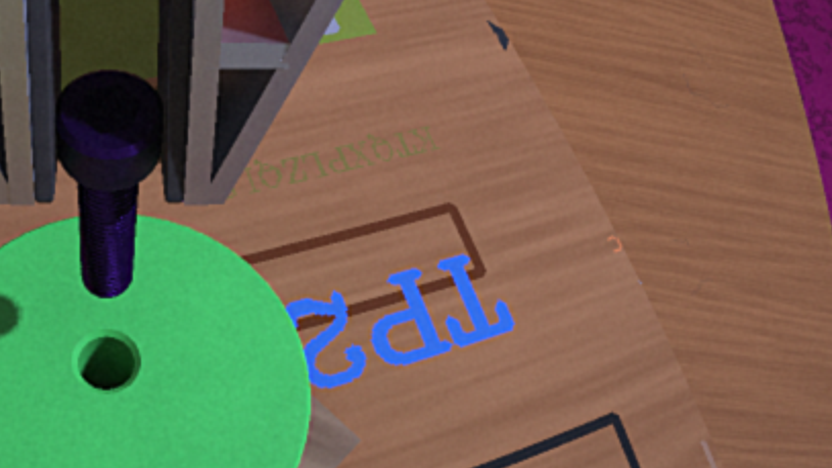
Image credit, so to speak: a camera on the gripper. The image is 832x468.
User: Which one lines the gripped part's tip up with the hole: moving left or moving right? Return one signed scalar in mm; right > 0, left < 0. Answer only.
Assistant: -0.1
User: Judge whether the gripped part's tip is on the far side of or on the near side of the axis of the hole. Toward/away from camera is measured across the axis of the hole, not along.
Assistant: Far side
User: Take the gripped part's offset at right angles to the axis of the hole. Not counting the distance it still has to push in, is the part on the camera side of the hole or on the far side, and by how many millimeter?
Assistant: On the far side, 4.8 mm.
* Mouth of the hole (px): (106, 361)
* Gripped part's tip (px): (106, 275)
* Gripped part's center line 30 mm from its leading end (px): (109, 125)
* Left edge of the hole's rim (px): (77, 361)
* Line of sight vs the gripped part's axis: 25°
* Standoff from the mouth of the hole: 15.3 mm
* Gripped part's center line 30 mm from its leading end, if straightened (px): (106, 127)
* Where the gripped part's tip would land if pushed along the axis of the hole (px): (106, 326)
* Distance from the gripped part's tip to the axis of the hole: 4.8 mm
